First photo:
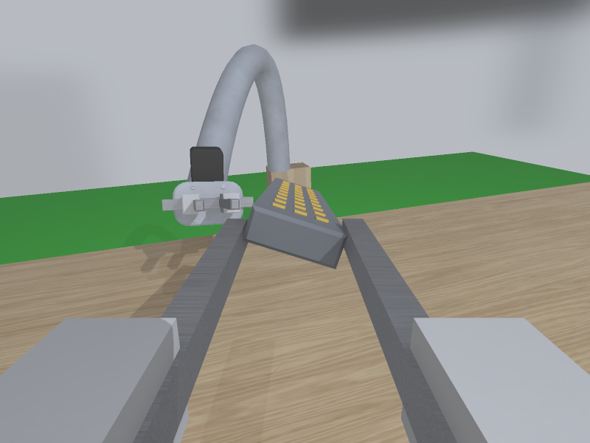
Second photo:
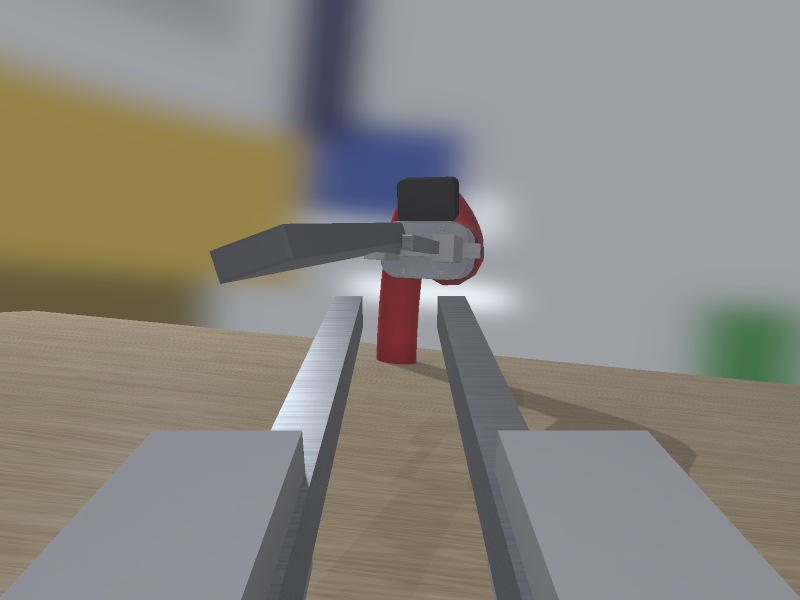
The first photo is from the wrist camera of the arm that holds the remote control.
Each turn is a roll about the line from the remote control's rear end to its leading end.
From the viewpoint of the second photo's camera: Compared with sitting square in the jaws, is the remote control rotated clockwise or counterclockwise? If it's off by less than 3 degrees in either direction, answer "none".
counterclockwise
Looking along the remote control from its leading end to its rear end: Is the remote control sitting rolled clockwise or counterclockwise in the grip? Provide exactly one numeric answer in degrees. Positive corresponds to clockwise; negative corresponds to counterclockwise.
-18
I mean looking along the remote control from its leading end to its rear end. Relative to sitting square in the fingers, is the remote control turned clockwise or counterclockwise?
counterclockwise
